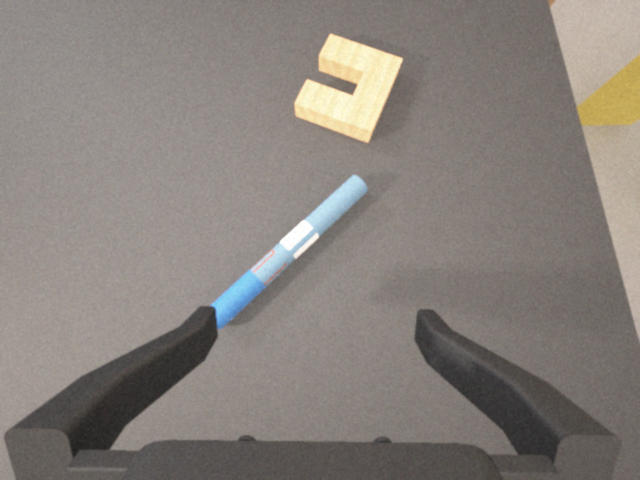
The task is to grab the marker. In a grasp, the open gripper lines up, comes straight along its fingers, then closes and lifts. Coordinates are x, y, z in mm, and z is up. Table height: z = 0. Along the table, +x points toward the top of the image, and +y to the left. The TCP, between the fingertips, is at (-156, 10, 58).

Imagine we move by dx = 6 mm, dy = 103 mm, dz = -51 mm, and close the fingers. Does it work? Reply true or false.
false

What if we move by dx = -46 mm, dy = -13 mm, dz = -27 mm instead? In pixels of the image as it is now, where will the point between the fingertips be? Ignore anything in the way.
(339, 410)

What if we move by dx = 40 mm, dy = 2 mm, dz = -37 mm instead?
(313, 261)

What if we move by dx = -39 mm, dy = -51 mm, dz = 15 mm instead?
(433, 417)

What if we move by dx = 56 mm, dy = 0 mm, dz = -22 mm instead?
(316, 231)

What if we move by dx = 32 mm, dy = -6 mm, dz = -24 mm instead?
(326, 269)

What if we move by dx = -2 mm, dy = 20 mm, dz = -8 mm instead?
(279, 328)

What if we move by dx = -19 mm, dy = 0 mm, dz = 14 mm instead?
(316, 366)
